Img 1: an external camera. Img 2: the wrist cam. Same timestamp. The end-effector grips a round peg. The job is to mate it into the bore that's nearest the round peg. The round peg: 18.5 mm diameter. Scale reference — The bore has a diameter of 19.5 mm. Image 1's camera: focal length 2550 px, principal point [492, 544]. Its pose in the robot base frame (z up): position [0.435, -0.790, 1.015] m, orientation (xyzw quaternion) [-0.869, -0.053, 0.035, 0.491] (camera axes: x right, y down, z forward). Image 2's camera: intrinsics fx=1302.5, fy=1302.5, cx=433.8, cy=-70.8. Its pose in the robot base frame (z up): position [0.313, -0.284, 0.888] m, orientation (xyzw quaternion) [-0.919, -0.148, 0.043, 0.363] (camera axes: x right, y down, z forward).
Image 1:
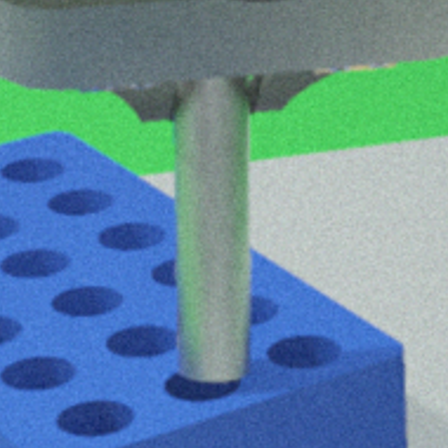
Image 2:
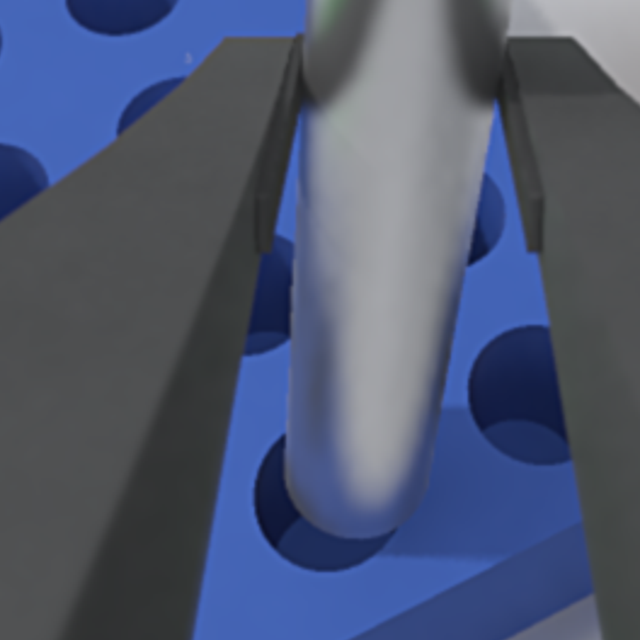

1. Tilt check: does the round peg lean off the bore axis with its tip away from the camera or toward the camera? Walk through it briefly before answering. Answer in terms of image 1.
Tip at [214, 370]
50 mm back along its center line: [212, 177]
If it were straight, that would be at [201, 188]
The difference has a component of 12.7 px away from the camera
At about 1.59 px/mm, that's 12.7 / 1.59 = 8.0 mm
Its tail end leans asin(8.0 / 50) = 9° that way, so its tip points toward the camera
So: toward
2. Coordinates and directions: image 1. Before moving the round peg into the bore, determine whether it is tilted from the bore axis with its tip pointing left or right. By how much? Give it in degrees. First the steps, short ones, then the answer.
Tip at [214, 370]
50 mm back along its center line: [212, 177]
If it were straight, that would be at [201, 188]
The difference has a component of 12.2 px right
At about 4.1 px/mm, that's 12.2 / 4.1 = 3.0 mm
Its tail end leans asin(3.0 / 50) = 3° that way, so its tip points left
So: 3° left
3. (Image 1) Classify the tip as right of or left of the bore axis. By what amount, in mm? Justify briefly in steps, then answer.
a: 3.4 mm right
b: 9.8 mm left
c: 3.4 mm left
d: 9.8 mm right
Tip at [214, 370], bore at [202, 384]
Gap along the axis ≈ 2.6 mm
Pushed straight in, it lands at [215, 379]
Its miss has a component of 13.3 px right
Scale that way ≈ 3.96 px/mm
Offset = 13.3 / 3.96 = 3.4 mm
So: a
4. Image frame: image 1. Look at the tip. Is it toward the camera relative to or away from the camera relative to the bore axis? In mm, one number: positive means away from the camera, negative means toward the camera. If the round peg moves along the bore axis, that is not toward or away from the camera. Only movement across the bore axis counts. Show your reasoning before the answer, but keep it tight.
Image 1: tip at [214, 370], bore at [202, 384]
Image 2: tip at [357, 467], bore at [330, 490]
Let g be the gap along the axis, d the offset away from image 1's camera, and s the offset to the right in image 1
s ≈ 3.4 mm
In image 1 it looks 3.3 mm out along the axis: 0.89 g + 0.46 d = 3.3
In image 2 it looks 2.3 mm out along the axis: 0.34 g + 0.92 d - 0.18 s = 2.3
Solving: g = 2.6 mm, d = 2.2 mm
So: 2.2
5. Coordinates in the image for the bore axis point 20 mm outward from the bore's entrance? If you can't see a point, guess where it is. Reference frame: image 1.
[196, 313]
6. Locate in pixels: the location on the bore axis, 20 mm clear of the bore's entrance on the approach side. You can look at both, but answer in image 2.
[324, 428]
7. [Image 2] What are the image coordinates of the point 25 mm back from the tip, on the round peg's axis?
[370, 352]
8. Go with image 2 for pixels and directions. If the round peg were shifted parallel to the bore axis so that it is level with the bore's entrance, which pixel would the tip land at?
[357, 474]
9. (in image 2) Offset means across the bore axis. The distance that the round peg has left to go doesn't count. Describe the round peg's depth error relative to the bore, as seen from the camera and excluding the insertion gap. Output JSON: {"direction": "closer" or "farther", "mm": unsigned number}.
{"direction": "farther", "mm": 1.7}
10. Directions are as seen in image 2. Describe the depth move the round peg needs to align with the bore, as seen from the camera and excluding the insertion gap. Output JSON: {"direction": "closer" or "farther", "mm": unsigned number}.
{"direction": "closer", "mm": 1.7}
